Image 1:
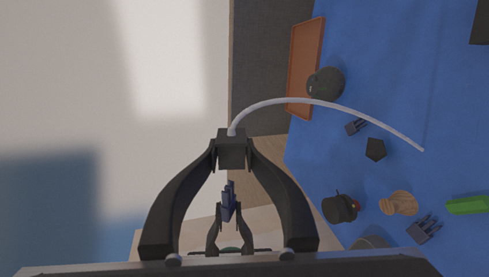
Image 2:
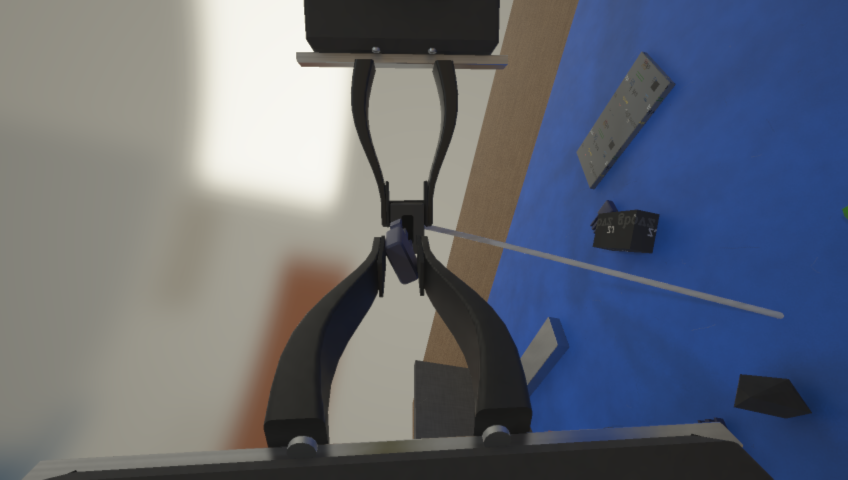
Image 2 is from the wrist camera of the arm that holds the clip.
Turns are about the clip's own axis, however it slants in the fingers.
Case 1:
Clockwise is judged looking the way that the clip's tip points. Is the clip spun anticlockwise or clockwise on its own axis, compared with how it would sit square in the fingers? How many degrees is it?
anticlockwise, 23.6 deg
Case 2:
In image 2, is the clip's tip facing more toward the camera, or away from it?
away
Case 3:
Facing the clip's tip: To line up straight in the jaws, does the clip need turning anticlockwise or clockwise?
anticlockwise
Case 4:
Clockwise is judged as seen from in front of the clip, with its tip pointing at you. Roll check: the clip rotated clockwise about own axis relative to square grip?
yes
